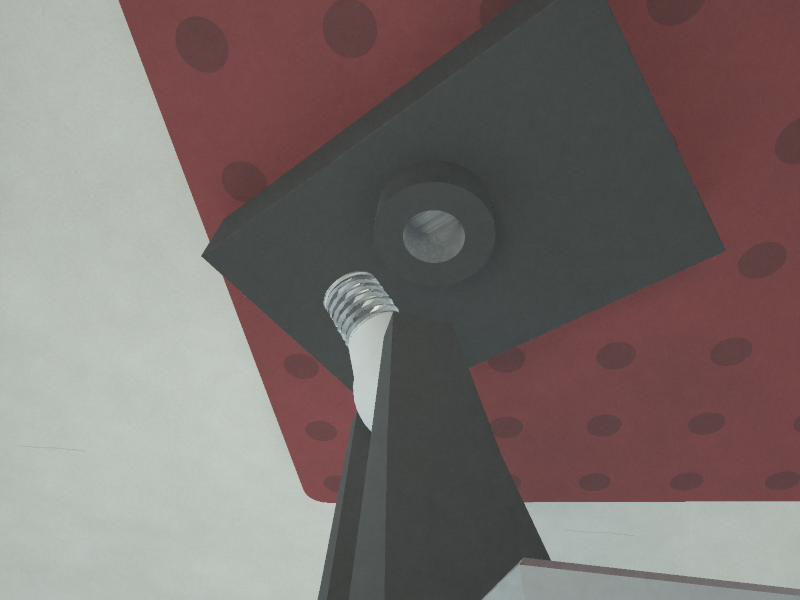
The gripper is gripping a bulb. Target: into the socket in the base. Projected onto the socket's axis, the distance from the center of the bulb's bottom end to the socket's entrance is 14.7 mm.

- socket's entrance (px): (433, 237)
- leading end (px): (349, 291)
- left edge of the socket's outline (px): (403, 233)
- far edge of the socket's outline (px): (429, 262)
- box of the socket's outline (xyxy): [403, 210, 464, 262]
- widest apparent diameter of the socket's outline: 62 px
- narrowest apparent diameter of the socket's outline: 52 px
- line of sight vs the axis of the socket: 32°
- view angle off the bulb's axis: 53°
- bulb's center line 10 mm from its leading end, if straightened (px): (342, 324)
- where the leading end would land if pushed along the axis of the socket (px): (358, 251)
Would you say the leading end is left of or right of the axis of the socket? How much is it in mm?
left, 15.7 mm
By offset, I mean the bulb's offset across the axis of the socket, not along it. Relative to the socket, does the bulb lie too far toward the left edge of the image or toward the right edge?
It lies too far toward the left edge.
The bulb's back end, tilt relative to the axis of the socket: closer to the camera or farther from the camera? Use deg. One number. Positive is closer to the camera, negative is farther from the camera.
-9
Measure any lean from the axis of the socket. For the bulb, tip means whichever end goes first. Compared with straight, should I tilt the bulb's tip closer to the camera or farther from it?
Farther from the camera.
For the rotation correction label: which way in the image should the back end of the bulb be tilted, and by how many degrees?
Left, 34°
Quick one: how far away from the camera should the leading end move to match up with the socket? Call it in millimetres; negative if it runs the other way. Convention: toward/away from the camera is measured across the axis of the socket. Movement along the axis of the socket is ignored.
-6.0
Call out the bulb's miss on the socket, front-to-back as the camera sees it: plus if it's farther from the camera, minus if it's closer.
+6.0 mm
